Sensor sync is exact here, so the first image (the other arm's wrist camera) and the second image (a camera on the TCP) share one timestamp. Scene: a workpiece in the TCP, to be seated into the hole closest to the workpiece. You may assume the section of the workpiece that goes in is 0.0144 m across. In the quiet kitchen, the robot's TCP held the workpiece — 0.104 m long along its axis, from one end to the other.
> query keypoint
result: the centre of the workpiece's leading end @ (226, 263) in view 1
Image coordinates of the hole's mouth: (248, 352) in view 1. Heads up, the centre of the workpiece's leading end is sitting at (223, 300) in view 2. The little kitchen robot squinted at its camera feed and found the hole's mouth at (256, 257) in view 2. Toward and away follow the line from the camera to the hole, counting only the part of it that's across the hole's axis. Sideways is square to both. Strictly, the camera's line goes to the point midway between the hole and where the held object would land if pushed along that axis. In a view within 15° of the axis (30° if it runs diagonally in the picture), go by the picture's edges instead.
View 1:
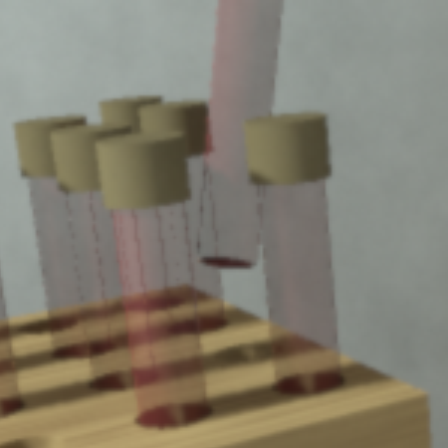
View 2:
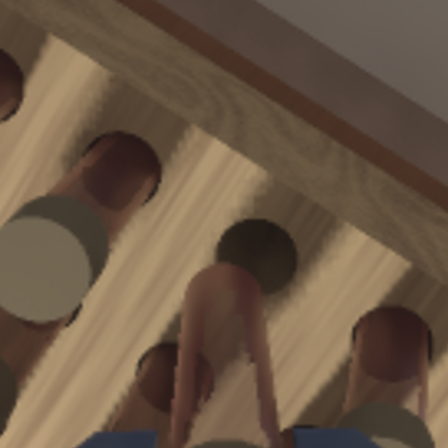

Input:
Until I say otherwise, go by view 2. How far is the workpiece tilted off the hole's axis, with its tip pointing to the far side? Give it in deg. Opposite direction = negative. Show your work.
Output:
If it were straight, the workpiece would be seen about 23° from end-on
It's seen about 15° from end-on
Its back end leans 23 - 15 = 8° to the near side, so its tip points to the far side
Answer: +8
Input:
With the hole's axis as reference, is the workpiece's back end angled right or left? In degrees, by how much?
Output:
right, 6°
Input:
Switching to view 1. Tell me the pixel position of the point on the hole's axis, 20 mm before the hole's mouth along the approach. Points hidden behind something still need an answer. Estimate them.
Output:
(240, 271)
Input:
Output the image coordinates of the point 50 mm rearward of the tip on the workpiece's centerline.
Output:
(246, 46)
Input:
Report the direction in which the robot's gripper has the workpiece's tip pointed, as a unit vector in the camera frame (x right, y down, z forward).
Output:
[-0.11, 0.95, 0.28]
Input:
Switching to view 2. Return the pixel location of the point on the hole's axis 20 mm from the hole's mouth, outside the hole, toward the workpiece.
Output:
(242, 293)
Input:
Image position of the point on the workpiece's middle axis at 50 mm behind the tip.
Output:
(224, 391)
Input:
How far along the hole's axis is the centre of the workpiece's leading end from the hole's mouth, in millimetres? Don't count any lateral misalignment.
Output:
22.1 mm
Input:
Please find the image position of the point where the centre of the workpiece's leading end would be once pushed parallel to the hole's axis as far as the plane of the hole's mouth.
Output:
(240, 260)
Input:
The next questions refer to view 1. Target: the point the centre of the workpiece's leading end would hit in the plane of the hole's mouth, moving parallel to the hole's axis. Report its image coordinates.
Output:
(236, 352)
